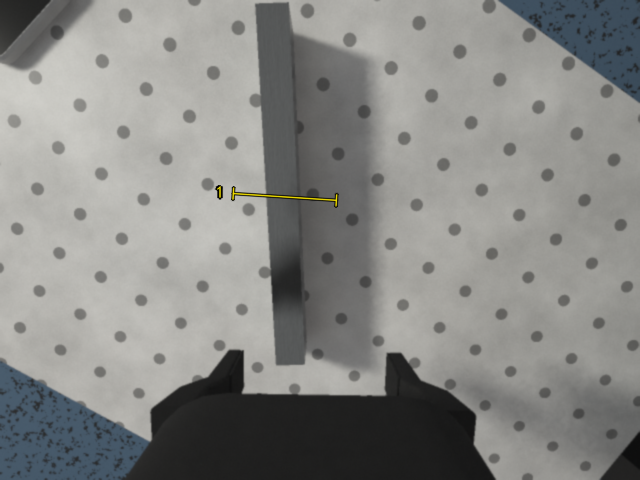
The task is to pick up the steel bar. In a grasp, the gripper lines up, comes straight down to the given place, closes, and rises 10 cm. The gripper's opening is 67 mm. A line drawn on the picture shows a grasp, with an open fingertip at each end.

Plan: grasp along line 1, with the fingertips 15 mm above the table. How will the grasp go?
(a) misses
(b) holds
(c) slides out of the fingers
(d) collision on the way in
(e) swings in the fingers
b
